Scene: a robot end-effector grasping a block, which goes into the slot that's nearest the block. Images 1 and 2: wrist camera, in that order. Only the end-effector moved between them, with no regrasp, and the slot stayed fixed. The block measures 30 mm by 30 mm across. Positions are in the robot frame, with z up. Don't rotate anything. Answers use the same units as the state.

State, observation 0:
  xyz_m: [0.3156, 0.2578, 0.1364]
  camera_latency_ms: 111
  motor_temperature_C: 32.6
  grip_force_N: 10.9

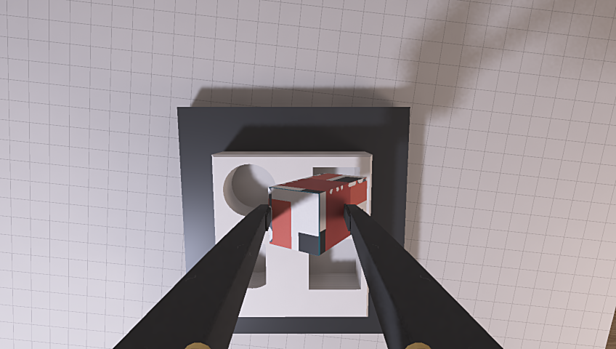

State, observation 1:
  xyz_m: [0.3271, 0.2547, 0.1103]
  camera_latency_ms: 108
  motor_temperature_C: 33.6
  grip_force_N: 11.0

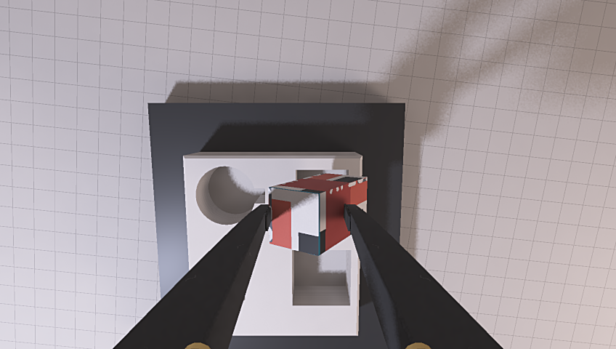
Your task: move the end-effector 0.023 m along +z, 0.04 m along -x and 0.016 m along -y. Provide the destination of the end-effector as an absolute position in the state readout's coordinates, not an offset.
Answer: [0.2871, 0.2387, 0.1333]

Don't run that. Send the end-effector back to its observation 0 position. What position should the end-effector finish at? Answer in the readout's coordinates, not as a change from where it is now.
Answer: [0.3156, 0.2578, 0.1364]
